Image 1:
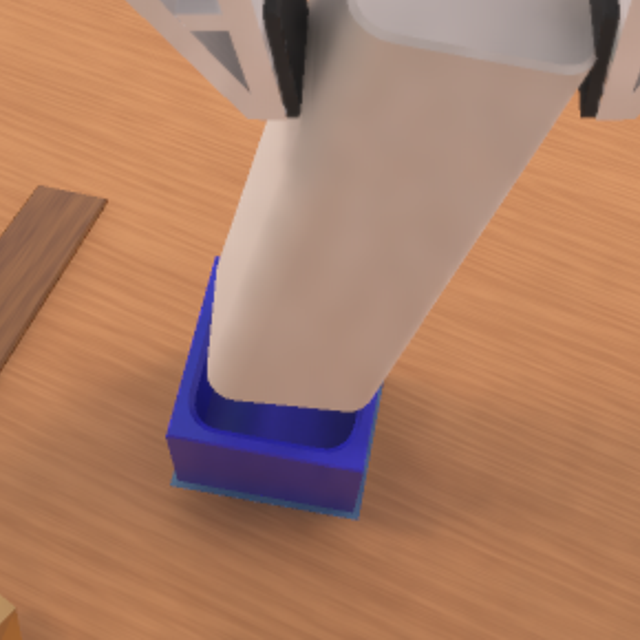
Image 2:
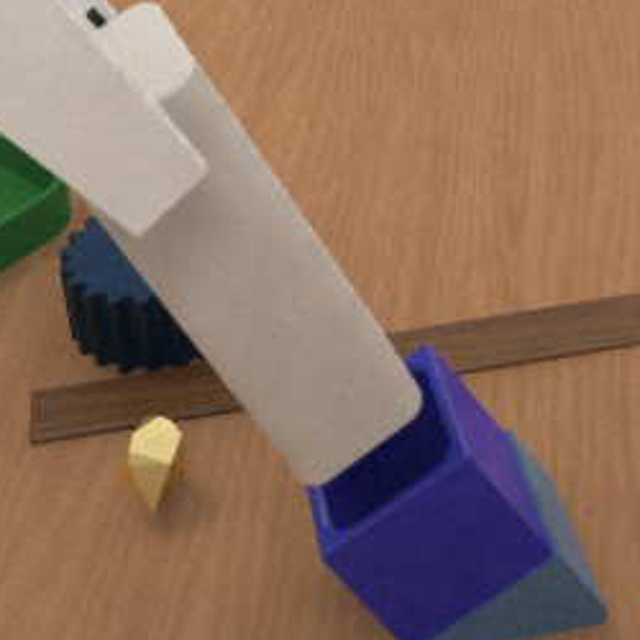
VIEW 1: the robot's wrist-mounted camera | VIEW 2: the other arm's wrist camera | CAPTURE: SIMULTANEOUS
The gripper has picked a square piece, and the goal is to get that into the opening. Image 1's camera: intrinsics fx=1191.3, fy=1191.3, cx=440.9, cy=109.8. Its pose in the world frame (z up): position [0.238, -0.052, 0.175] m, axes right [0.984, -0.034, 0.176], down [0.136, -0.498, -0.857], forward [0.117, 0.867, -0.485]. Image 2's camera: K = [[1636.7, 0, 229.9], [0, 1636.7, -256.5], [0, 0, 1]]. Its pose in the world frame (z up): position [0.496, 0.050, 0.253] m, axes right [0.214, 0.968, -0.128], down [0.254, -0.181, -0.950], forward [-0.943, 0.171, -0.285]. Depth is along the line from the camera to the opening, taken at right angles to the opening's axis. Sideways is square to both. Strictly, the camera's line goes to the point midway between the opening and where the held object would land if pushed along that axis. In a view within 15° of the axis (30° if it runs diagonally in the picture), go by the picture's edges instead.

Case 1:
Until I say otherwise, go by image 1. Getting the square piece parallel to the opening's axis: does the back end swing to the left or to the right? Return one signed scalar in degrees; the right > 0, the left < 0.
-11
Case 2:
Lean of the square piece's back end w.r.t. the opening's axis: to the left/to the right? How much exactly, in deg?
Right, 11°
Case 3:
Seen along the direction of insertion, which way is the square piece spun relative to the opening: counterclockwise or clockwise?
It's spun counterclockwise.
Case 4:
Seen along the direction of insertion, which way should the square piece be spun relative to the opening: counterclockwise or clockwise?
It should be spun clockwise.
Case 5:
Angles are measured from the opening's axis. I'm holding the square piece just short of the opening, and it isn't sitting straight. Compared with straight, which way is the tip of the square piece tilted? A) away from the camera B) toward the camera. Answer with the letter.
B
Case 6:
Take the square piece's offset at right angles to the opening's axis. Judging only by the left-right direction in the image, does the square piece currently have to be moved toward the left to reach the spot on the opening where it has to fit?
Yes
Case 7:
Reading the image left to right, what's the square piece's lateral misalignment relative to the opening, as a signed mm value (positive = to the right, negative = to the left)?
+1.1 mm
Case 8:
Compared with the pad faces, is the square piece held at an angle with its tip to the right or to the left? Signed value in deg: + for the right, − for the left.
-18
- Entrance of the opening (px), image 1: (286, 359)
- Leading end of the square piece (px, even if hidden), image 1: (294, 329)
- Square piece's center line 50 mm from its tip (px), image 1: (374, 163)
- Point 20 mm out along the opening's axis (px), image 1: (287, 316)
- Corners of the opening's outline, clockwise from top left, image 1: (227, 272), (378, 301), (349, 452), (187, 422)
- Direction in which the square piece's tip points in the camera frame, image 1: [-0.31, 0.58, 0.76]
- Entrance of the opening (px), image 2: (376, 444)
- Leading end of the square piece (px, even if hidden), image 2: (341, 401)
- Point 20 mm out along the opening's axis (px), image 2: (315, 376)
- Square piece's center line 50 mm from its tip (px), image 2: (218, 233)
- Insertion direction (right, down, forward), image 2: [0.59, 0.76, 0.28]
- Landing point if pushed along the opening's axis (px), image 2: (380, 446)
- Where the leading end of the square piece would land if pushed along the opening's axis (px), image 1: (293, 356)
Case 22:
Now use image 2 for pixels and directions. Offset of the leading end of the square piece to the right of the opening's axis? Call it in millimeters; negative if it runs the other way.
+0.4
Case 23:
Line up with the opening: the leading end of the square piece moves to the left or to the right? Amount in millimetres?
Left, 0.4 mm
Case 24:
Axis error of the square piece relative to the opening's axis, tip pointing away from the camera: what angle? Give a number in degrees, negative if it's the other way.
+12
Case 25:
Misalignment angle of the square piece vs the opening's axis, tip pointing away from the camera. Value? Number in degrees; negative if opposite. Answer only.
+12
